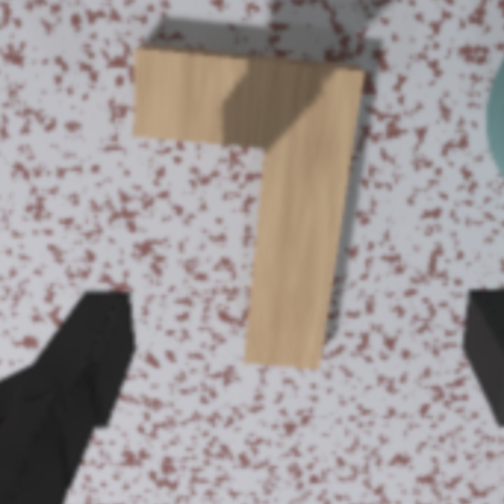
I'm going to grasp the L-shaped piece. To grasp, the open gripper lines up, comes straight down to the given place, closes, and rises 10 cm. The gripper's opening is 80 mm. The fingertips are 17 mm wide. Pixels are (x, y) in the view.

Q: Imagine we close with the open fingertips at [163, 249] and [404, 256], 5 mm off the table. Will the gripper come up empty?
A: No
